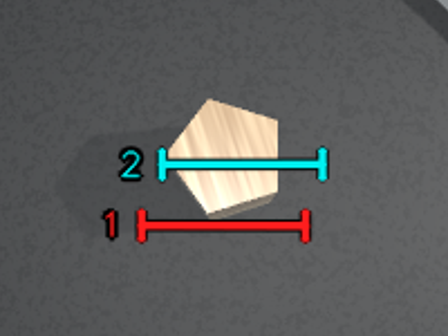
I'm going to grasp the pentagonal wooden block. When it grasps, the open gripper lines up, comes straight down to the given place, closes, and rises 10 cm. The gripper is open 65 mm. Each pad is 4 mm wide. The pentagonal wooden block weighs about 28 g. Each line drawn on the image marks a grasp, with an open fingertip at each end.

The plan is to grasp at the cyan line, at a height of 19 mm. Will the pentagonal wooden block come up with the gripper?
Yes
